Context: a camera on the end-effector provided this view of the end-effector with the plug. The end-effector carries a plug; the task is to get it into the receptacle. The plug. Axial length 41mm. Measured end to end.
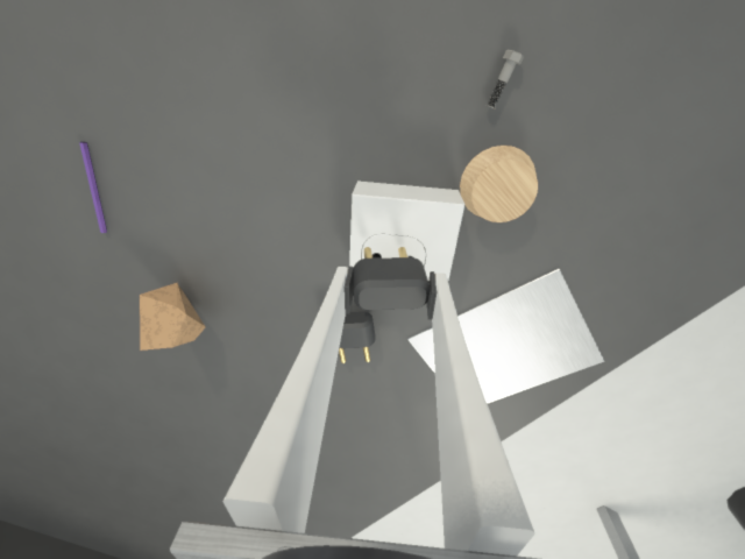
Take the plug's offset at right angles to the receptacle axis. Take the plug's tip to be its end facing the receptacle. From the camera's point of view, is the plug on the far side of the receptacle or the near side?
The near side

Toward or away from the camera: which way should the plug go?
Away from the camera

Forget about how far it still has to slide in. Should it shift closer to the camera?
No

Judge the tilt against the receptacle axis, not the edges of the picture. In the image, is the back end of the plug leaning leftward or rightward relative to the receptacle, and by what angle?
Rightward, 8°

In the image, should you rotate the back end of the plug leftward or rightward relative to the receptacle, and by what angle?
Leftward, 8°

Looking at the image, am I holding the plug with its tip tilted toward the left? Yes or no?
Yes

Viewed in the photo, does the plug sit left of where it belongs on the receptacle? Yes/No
Yes

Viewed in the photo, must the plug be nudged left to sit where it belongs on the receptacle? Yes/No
No

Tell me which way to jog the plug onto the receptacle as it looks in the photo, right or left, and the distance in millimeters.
Right, 5.1 millimeters

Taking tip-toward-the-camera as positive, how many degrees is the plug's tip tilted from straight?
7 degrees
